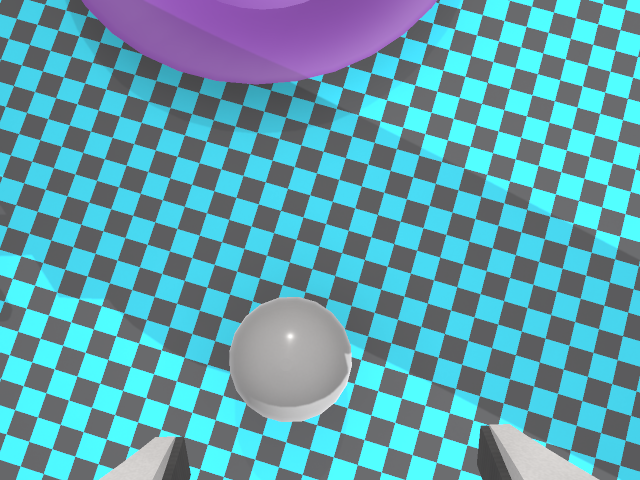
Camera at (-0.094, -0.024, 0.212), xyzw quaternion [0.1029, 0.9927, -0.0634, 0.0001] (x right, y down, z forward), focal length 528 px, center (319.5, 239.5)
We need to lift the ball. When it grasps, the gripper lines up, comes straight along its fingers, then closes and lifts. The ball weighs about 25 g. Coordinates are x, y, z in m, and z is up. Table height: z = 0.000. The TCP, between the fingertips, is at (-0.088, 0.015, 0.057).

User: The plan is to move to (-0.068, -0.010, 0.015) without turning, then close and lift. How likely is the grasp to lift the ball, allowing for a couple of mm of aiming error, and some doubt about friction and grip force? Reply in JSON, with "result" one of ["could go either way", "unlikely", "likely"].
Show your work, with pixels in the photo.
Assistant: Open fingertips: (152, 362) and (376, 354)
Their height above the table: 0.015 m
Way in: clear.
The fingers overlap it by 0.026 m from their tips.
Width at the pads: 0.042 m
Once gripped, the pads press on it head-on.
Weight: about 25 g
Center of mass: (290, 358)
The pads can hold that.
Answer: {"result": "likely"}

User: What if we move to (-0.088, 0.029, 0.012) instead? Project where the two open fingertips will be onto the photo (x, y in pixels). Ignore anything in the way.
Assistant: (226, 460) and (452, 452)

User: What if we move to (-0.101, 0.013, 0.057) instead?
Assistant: (231, 438) and (520, 427)
